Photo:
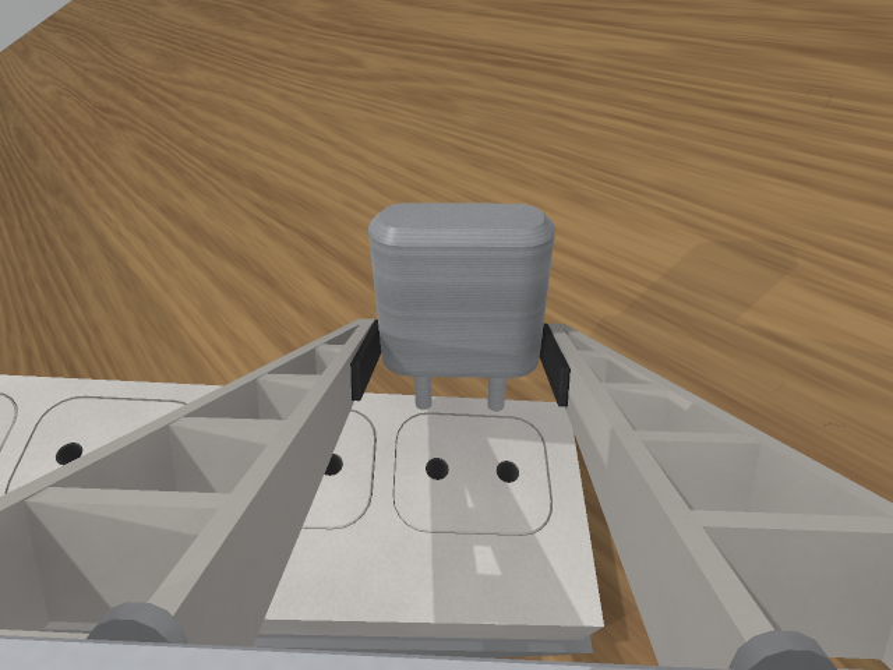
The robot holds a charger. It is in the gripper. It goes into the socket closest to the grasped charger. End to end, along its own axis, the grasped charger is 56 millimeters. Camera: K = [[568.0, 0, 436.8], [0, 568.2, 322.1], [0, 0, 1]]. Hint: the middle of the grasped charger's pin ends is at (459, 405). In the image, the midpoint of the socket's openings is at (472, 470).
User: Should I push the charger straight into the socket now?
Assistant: No. Swing the charger's back end 9.8° to the right and 11.3° nearer to the camera, pivoting on its tip. Roll it 3.0° anticlockwise, as seen from its back end. Shift the charger 8.0 mm to the right and 10.9 mm nearer to the camera. Then slide it straight in.
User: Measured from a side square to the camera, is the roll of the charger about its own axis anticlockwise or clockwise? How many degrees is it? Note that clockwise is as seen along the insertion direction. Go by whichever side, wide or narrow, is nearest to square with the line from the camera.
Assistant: 0.6° clockwise
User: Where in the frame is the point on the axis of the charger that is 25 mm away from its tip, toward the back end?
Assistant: (460, 333)
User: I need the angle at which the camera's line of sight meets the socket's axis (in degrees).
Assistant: 24.7
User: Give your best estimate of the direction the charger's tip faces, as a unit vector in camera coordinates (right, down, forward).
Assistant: [0.02, 0.78, 0.63]
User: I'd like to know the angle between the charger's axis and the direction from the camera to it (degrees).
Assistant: 42.8
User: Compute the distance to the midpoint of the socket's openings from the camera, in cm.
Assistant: 15.7 cm
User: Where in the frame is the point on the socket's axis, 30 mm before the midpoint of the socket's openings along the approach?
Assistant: (491, 416)
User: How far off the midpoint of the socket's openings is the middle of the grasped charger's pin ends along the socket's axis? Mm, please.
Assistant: 11.7 mm
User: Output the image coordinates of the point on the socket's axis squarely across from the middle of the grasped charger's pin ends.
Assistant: (479, 451)
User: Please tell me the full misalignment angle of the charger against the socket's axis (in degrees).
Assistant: 14.9
